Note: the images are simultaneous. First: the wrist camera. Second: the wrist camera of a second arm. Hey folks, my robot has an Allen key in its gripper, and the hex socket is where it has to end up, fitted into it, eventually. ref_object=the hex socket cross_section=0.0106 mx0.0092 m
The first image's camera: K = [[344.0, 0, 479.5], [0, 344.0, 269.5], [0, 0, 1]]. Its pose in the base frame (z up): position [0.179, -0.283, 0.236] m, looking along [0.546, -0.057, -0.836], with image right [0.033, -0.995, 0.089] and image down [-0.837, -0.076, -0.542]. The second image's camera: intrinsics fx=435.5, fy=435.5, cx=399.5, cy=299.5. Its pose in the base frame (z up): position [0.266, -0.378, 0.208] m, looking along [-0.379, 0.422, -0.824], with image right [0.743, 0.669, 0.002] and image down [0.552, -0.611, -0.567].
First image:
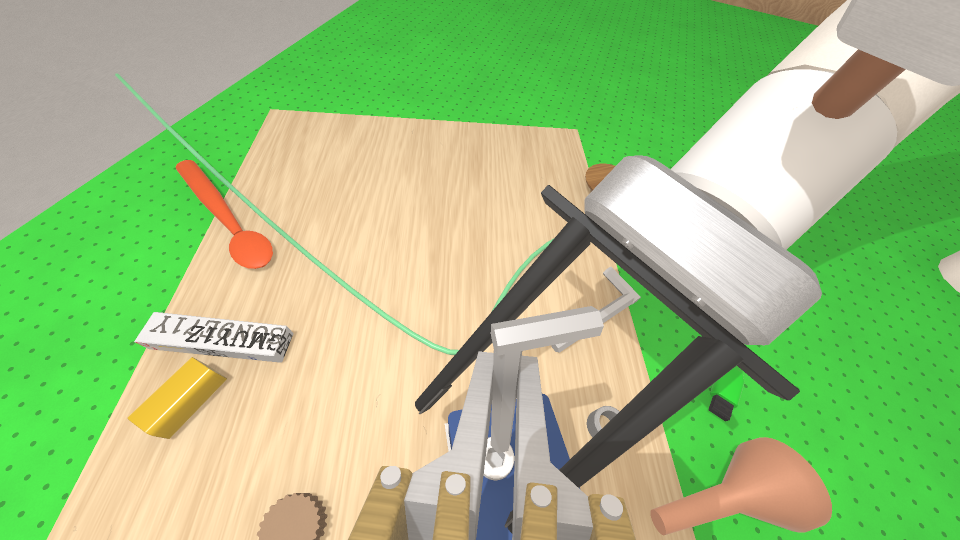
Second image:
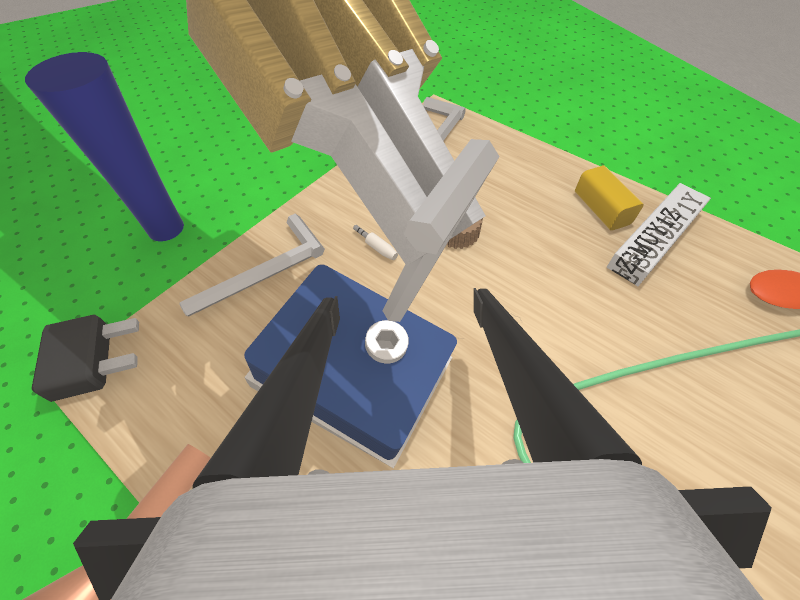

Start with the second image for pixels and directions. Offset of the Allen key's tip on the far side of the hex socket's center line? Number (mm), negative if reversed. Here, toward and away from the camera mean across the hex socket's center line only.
0.1

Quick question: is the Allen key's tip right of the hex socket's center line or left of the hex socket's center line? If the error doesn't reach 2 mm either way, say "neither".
neither

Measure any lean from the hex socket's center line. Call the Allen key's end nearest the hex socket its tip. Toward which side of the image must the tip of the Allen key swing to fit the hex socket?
Right

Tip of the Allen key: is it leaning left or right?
Left.
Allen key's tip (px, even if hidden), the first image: x=500, y=443
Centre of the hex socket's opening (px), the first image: x=495, y=456
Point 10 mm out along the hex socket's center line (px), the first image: x=497, y=451
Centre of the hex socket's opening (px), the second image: x=387, y=339
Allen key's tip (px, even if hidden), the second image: x=393, y=312
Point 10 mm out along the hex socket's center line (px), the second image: x=389, y=329
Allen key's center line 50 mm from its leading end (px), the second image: x=432, y=241
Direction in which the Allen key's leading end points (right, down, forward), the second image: [-0.26, 0.47, 0.84]
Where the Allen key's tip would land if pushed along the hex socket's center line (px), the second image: x=387, y=338
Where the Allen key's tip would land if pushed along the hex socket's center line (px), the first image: x=495, y=456
